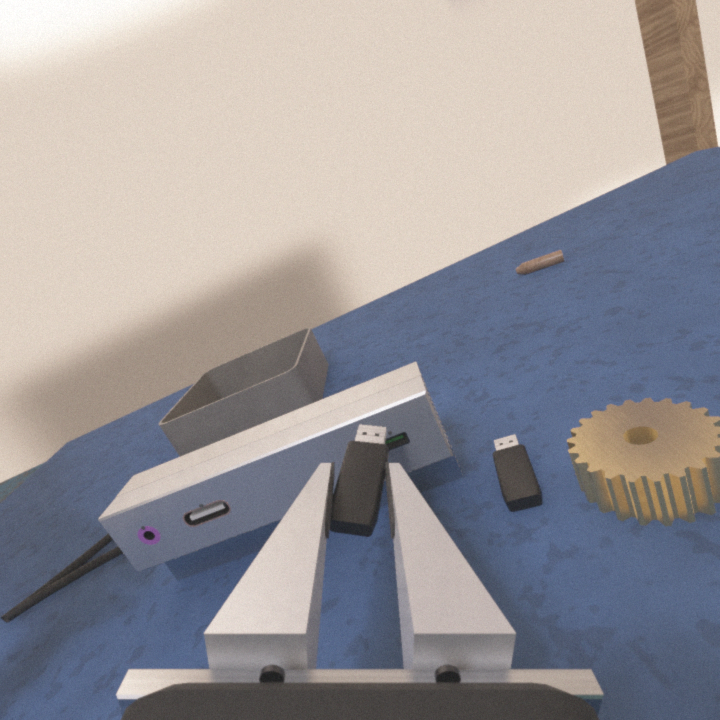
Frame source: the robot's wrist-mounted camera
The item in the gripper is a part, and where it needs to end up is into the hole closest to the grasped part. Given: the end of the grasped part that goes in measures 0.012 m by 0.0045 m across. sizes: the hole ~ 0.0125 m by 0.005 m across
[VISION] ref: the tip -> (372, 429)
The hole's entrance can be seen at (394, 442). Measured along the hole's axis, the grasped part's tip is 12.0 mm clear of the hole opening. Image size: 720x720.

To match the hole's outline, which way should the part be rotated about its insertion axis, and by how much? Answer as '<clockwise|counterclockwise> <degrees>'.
counterclockwise 24
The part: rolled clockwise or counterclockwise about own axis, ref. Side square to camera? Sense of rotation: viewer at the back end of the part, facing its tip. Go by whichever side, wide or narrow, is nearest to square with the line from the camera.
counterclockwise
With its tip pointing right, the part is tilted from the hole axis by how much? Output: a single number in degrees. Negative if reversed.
11
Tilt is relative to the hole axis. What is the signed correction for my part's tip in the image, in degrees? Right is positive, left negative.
-11°
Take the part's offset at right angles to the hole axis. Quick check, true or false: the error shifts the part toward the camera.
True
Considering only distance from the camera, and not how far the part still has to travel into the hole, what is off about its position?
It is too close to the camera
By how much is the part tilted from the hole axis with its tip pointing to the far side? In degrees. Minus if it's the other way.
-12
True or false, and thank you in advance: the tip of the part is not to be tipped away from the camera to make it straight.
False
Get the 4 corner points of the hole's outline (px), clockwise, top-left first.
(379, 442), (404, 433), (408, 441), (384, 451)
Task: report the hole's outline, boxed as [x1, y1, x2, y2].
[379, 433, 408, 451]
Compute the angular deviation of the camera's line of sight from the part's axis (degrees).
42
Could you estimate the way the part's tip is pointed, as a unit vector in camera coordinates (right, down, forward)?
[0.17, -0.52, 0.83]
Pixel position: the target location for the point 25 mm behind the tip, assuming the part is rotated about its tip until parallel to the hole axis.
(374, 460)
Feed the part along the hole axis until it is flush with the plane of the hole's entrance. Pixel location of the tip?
(372, 416)
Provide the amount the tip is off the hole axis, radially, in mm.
16.9
